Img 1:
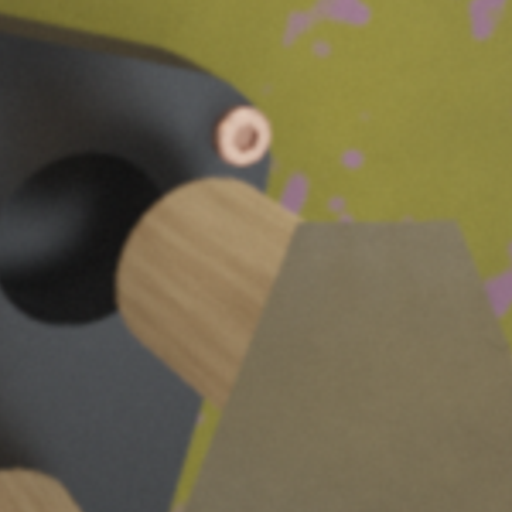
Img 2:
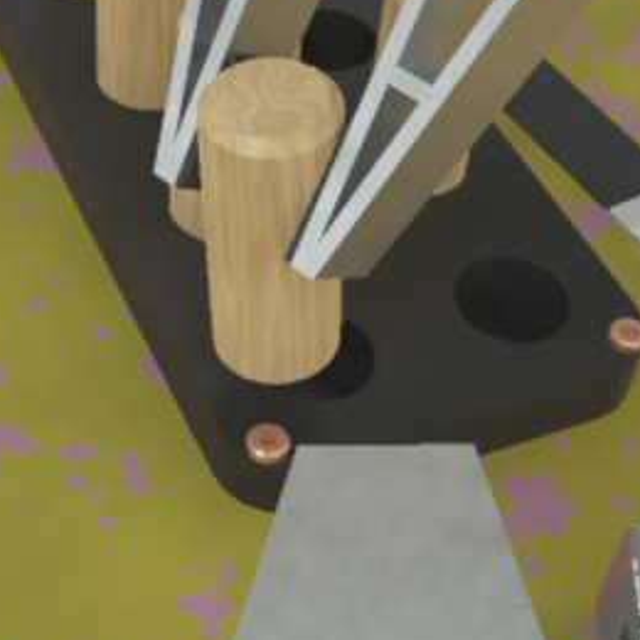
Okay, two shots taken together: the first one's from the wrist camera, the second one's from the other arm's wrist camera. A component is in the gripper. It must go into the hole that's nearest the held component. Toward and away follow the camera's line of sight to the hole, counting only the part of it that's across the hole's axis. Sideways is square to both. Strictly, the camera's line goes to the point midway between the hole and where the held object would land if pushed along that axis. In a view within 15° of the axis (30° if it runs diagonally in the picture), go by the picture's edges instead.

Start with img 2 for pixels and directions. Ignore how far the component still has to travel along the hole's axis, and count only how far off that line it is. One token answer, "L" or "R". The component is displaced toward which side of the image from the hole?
L
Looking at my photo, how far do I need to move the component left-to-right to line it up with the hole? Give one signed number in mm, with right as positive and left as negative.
+5.8 mm
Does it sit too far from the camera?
No.
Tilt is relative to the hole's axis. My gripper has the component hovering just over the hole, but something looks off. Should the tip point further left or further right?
Further left.
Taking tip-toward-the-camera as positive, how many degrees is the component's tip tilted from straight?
-2.8 degrees
